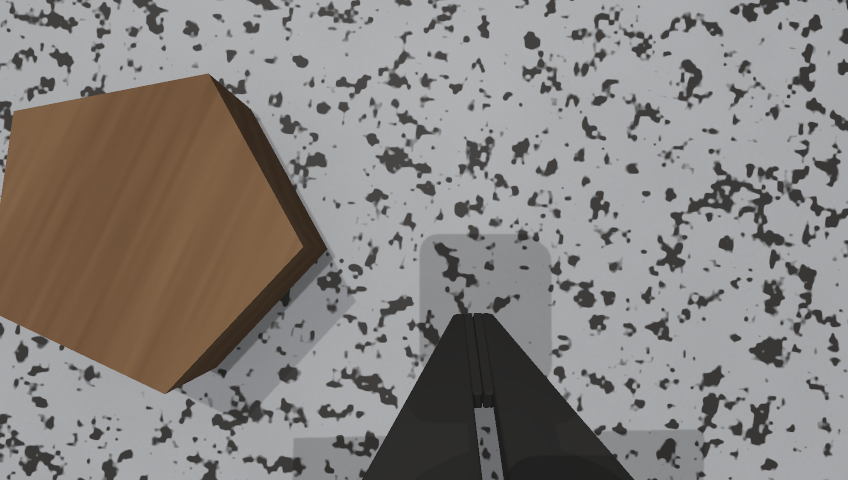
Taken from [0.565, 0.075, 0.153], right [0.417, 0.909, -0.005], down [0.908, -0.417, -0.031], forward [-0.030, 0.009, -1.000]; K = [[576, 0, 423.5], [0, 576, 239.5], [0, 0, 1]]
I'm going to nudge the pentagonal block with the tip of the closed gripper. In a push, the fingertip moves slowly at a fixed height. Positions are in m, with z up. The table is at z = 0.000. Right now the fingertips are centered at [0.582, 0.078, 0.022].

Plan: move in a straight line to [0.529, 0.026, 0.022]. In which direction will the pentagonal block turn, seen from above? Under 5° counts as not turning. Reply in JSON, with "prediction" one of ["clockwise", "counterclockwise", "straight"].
{"prediction": "counterclockwise"}

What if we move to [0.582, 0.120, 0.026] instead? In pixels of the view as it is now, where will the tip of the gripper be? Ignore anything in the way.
[644, 242]

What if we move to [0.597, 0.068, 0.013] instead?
[459, 391]

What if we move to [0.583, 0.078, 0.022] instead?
[474, 324]
